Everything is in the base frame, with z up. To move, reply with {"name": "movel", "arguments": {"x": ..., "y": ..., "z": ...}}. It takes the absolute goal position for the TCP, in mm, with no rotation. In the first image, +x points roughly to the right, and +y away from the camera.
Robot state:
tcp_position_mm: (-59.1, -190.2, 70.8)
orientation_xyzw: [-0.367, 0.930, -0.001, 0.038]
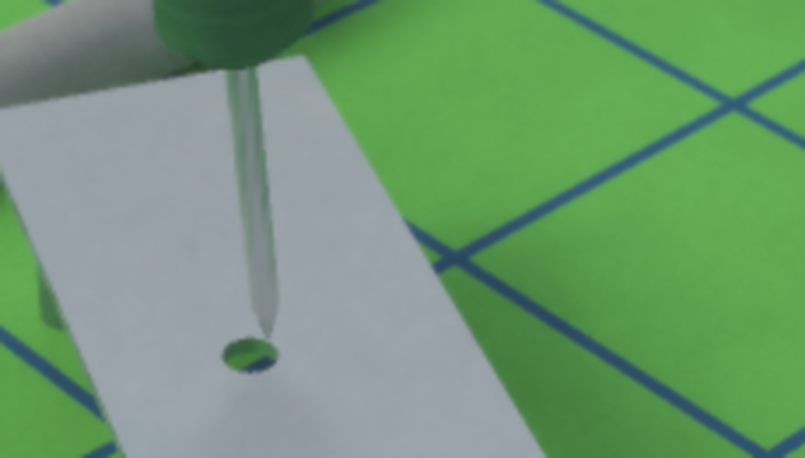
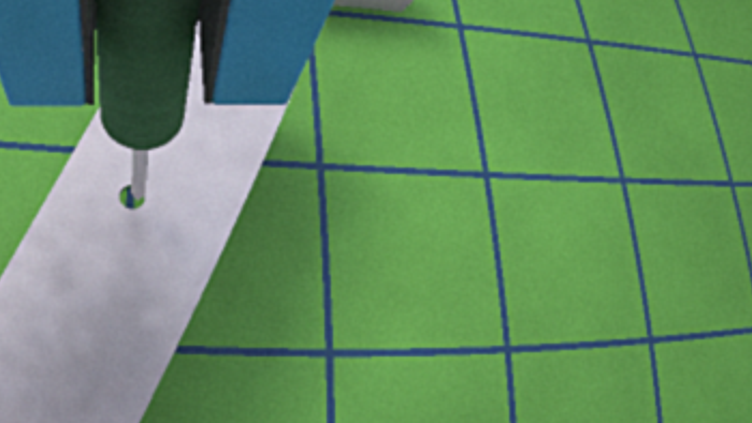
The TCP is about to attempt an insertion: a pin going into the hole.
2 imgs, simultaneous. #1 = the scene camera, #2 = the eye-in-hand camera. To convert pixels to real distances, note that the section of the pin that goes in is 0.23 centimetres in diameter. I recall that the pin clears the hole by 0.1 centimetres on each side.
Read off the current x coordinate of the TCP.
-59.1 mm
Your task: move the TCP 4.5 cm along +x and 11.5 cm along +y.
{"name": "movel", "arguments": {"x": -14.1, "y": -75.2, "z": 70.8}}
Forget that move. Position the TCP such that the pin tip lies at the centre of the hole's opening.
{"name": "movel", "arguments": {"x": -60.5, "y": -189.9, "z": 68.8}}
